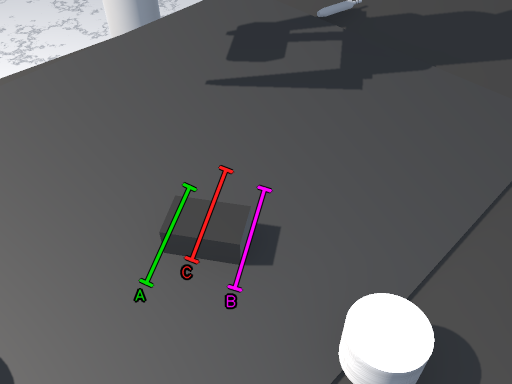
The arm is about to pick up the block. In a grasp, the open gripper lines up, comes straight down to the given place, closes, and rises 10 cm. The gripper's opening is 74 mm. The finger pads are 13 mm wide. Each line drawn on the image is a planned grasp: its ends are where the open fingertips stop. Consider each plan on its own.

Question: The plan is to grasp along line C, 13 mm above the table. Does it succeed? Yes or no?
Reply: Yes

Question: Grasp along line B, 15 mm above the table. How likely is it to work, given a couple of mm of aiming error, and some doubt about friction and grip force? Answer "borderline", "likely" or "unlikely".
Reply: likely

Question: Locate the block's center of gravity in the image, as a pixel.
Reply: [207, 229]
